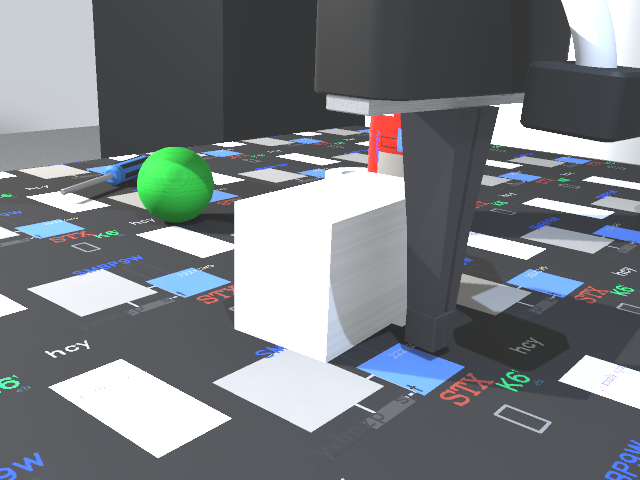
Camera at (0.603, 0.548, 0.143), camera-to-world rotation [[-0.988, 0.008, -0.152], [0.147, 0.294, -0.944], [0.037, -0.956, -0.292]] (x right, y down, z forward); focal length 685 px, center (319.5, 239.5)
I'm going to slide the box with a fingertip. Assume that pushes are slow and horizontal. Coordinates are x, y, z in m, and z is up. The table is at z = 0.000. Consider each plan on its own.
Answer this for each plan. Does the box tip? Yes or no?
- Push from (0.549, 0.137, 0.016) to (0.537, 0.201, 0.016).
No
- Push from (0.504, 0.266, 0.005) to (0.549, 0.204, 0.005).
No
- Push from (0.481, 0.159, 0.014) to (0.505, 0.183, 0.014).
No
